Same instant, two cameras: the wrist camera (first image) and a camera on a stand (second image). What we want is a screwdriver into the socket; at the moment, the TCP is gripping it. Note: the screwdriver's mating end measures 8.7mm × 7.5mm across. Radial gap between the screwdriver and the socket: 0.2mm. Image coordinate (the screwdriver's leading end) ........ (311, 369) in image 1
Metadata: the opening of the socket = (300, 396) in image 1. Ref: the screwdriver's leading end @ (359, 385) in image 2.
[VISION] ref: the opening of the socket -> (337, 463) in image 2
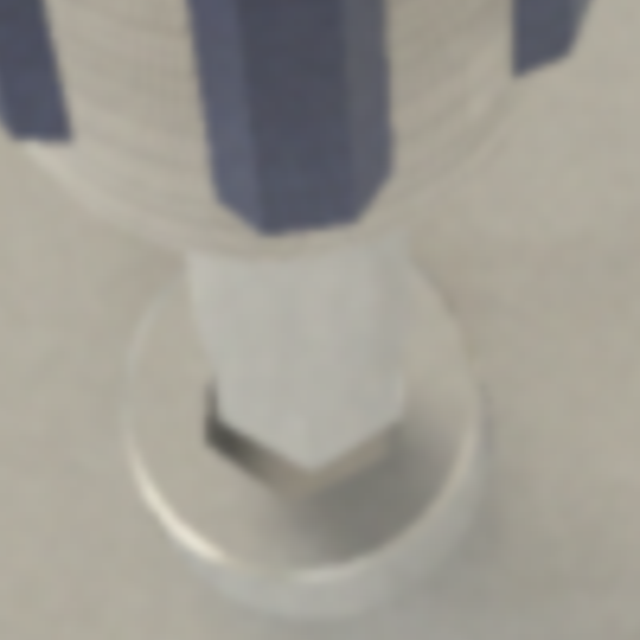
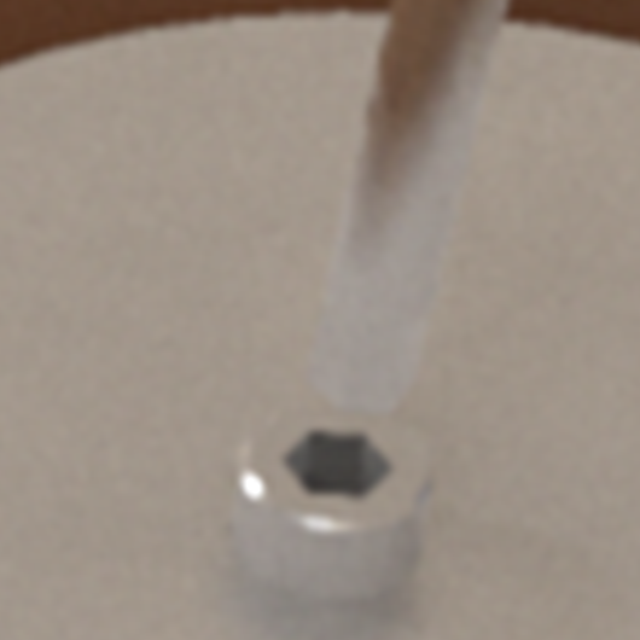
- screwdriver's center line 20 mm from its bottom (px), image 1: (297, 238)
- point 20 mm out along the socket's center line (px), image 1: (255, 279)
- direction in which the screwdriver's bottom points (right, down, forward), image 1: [0.01, 0.48, 0.88]
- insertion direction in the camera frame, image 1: [0.08, 0.46, 0.88]
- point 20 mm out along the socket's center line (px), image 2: (365, 274)
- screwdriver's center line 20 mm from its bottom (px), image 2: (403, 195)
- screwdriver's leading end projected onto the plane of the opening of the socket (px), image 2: (345, 477)
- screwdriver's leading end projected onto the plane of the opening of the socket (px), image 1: (331, 424)
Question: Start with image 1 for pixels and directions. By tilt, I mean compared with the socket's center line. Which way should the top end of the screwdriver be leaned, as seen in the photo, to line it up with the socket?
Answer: Left
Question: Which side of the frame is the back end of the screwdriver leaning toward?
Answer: Right
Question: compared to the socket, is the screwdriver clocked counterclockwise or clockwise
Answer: counterclockwise
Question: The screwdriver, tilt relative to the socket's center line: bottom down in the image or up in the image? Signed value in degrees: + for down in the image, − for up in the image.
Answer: 0.8
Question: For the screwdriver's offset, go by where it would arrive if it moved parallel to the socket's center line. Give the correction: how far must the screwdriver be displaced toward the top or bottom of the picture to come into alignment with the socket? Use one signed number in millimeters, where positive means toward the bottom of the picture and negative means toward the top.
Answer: -1.2 mm
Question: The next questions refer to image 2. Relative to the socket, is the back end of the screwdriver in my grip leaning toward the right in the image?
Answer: Yes
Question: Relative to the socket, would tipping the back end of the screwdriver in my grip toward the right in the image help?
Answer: No
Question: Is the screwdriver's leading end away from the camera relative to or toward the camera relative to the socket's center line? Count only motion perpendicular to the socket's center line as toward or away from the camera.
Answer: toward
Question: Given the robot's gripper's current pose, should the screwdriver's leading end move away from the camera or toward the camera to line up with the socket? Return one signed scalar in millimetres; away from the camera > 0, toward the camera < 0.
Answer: 1.6
